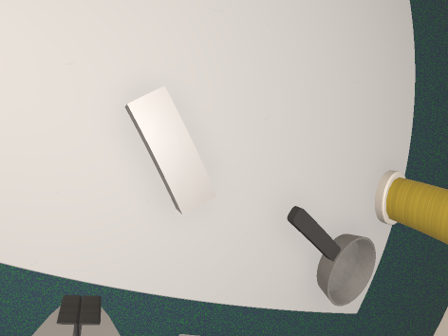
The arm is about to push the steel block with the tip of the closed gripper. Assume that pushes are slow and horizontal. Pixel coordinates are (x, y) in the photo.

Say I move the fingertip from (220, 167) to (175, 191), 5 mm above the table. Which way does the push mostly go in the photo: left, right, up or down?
left

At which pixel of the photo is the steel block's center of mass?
(171, 150)

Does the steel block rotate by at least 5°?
Yes
